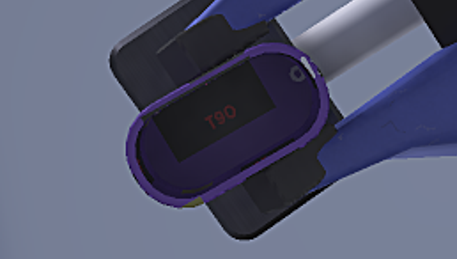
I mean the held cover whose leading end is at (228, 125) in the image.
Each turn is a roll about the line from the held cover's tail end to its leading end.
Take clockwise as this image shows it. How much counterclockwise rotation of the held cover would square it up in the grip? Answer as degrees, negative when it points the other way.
+3
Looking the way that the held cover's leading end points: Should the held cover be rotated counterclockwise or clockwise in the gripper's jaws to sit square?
Clockwise
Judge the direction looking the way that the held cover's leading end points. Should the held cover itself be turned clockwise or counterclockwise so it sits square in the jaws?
Clockwise
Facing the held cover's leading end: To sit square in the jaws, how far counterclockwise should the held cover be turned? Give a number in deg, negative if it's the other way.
+3
